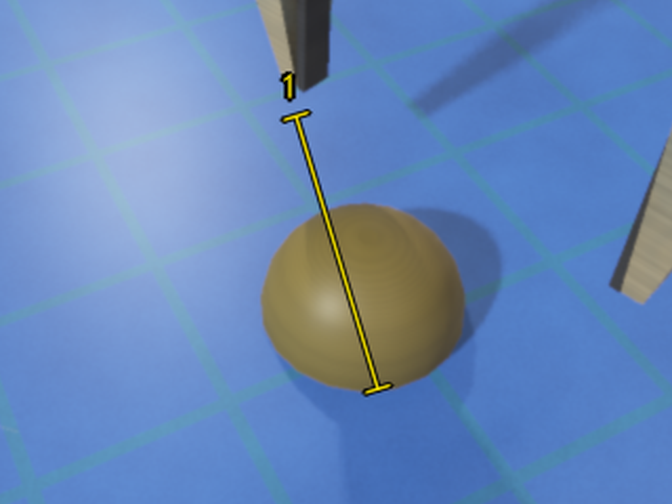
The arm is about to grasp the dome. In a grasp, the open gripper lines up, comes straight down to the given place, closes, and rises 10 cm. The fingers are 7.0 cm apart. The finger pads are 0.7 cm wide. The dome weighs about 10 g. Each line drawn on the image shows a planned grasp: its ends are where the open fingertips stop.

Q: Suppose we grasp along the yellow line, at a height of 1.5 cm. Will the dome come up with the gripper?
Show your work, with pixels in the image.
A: Open fingertips: [296, 116] and [377, 389]
Way in: clear.
The fingers overlap it by 0.5 cm from their tips.
They meet a corner or a slope.
That's too steep for friction to hold.
Answer: No.
